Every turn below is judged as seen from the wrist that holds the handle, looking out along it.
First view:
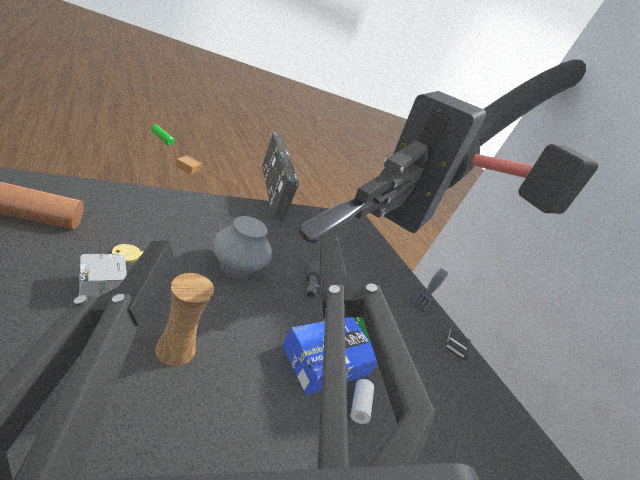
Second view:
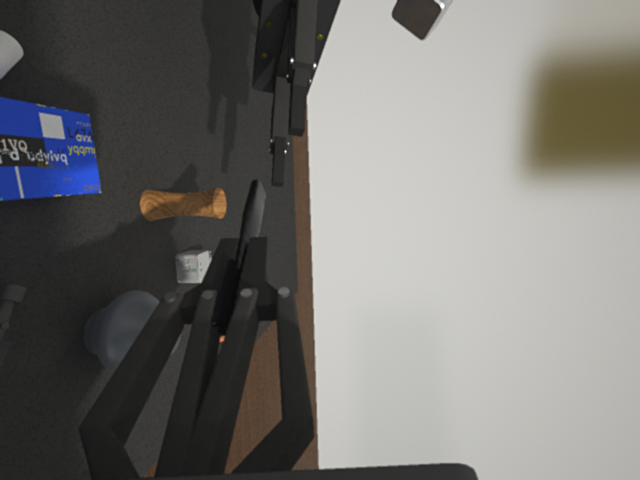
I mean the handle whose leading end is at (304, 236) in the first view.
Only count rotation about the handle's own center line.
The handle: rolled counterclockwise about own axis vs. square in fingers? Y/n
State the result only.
yes
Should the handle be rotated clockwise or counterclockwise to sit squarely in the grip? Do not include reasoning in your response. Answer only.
clockwise
